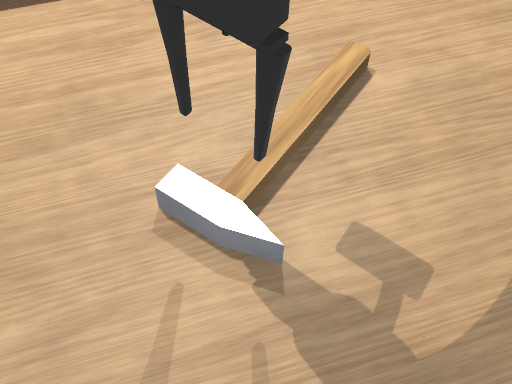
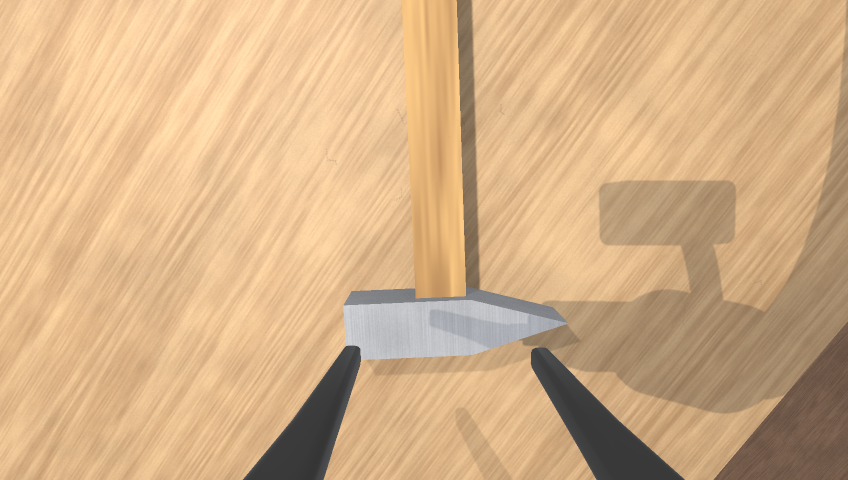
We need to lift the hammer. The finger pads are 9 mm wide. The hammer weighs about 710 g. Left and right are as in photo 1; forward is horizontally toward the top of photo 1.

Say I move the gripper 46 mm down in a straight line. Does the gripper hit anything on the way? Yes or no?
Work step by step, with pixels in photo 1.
Path of the gripper's tip: [221, 134] to [223, 173]
Height above the table: 101 mm to 55 mm
Nothing is in the way.
Answer: No
